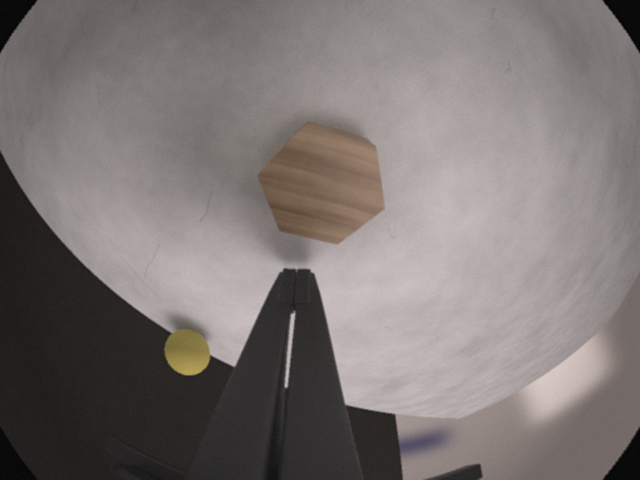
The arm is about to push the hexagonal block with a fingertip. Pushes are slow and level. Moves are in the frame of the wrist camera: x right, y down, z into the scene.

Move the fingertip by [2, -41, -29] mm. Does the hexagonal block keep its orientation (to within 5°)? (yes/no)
no

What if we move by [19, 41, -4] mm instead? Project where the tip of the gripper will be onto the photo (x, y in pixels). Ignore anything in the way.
[334, 354]

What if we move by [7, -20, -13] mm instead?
[309, 233]

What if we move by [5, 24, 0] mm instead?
[306, 321]

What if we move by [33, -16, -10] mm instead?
[368, 242]
